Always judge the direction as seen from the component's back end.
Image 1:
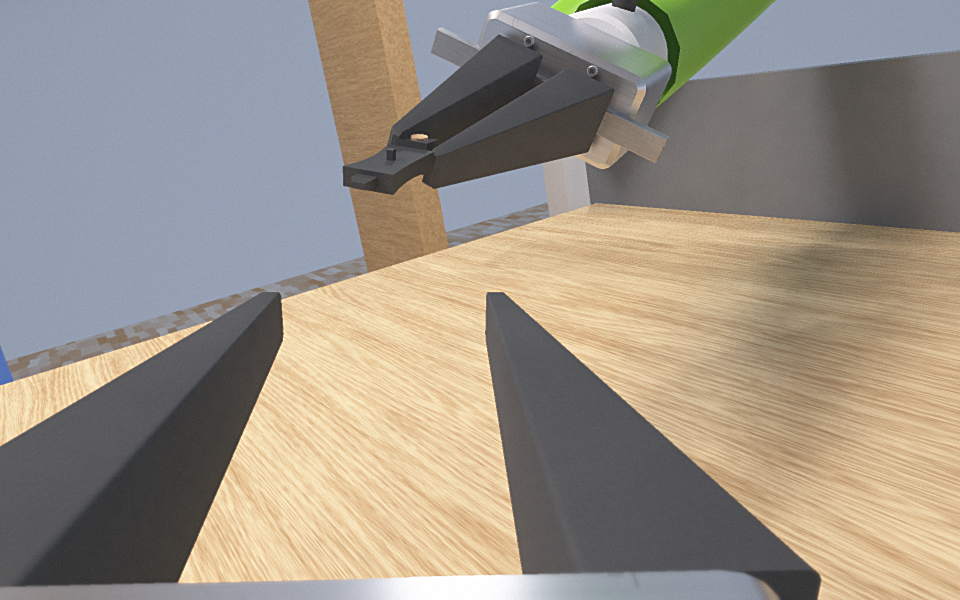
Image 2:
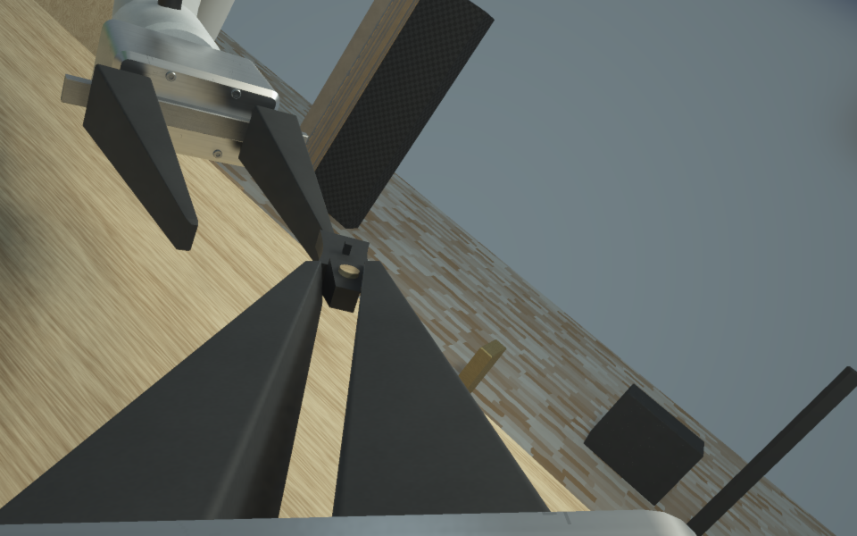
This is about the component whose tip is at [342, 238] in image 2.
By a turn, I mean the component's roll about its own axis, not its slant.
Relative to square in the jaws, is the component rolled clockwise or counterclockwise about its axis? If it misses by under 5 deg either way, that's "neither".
clockwise
